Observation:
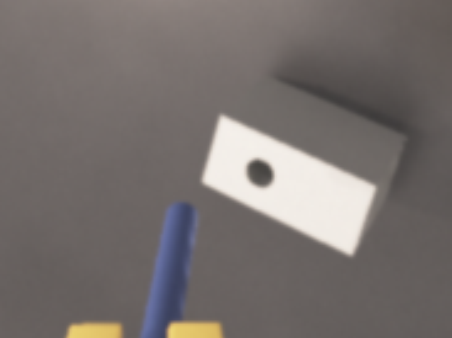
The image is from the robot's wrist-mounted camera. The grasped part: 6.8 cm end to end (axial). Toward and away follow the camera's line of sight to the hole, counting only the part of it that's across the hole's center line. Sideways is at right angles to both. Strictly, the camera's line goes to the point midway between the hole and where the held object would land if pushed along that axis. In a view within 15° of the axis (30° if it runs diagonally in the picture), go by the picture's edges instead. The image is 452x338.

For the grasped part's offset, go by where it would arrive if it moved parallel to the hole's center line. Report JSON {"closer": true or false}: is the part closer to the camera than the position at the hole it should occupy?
{"closer": true}

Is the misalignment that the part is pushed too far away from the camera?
No

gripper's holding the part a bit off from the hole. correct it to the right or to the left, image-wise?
to the right

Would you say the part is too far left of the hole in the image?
Yes

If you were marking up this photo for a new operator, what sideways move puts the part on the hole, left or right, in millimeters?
Right, 6 mm

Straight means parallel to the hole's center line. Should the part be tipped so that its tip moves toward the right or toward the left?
Its tip should move toward the right.
